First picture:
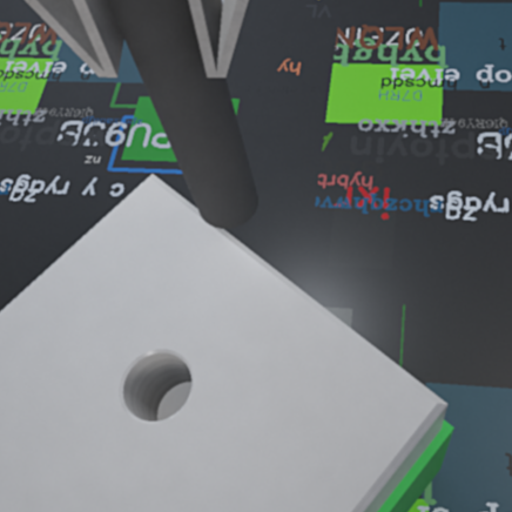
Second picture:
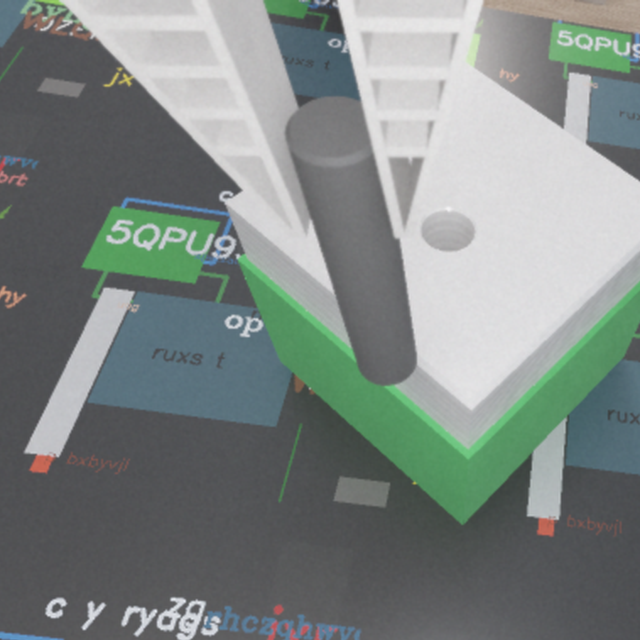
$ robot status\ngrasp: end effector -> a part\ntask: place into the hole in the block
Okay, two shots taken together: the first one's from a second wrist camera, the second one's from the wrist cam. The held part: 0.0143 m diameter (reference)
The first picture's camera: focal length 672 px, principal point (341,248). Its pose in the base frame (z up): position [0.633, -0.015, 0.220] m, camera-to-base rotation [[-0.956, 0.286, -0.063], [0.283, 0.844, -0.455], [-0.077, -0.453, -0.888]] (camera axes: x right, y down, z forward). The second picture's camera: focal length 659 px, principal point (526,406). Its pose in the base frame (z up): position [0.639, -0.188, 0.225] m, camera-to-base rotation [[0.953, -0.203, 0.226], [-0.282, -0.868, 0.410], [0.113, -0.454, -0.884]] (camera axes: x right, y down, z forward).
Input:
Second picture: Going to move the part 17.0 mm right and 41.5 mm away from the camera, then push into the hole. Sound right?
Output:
No. Tilt the part's rear end 2° right, pivoting on its tip. Then make that move, and push it straight in.
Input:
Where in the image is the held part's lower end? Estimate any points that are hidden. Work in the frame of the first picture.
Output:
(229,204)
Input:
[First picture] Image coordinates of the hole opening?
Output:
(156,385)
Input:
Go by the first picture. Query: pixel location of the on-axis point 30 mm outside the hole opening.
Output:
(99,337)
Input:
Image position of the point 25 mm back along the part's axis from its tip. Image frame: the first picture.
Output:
(206,139)
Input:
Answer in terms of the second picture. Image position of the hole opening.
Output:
(448,229)
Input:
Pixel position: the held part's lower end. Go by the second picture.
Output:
(387,361)
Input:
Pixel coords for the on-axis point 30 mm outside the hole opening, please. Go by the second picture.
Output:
(449,140)
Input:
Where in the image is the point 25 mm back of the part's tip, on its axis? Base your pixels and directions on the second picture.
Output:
(374,301)
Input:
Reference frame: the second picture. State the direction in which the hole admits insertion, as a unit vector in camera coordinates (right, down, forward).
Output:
[-0.11, 0.45, 0.88]
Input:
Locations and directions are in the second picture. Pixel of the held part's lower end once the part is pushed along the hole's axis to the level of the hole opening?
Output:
(388,362)
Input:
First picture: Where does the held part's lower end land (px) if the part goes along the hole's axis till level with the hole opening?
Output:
(229,205)
